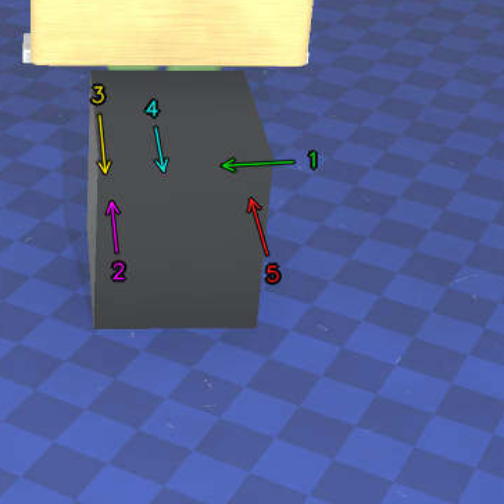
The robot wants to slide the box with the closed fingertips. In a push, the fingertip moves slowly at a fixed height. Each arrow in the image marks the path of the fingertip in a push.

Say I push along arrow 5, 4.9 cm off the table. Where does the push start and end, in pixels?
From (267, 254) to (251, 199)

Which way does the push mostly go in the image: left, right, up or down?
up

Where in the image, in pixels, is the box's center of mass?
(171, 195)

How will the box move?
It slides, and turns counterclockwise by about 15° (seen from above).
